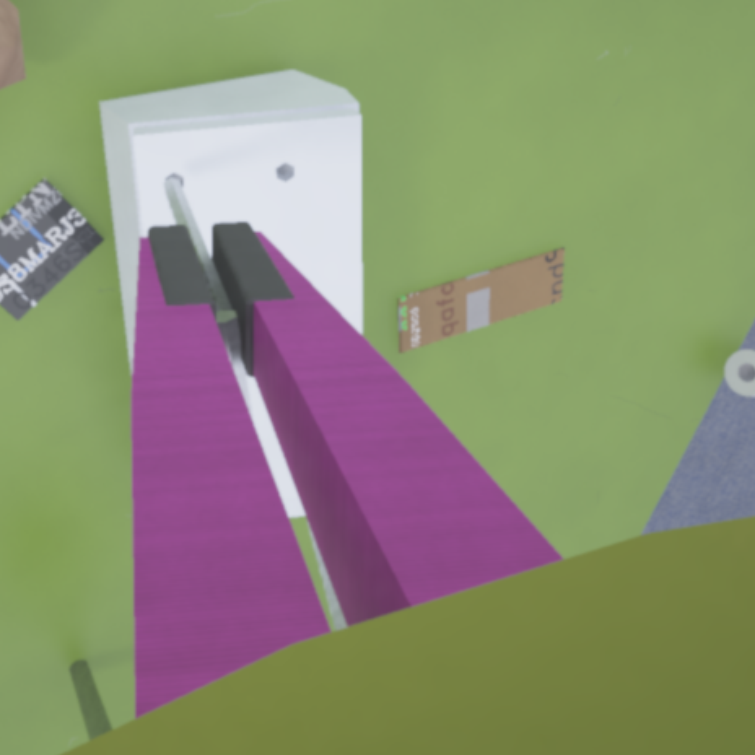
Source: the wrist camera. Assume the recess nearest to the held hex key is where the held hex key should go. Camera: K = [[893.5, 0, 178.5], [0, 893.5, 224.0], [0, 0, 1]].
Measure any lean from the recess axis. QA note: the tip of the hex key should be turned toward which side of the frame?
Right
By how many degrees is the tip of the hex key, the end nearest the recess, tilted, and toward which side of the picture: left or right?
4° to the left
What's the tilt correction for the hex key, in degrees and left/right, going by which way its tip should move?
4° right
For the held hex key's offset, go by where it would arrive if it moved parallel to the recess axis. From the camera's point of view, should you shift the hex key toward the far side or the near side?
The far side
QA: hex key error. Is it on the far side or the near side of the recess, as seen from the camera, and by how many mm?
Near side, 2.7 mm
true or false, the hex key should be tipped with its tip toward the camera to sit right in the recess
true
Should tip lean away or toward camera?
toward
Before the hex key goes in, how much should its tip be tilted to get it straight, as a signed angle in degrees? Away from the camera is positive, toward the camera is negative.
-5°
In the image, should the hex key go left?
No
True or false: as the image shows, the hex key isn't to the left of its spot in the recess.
False
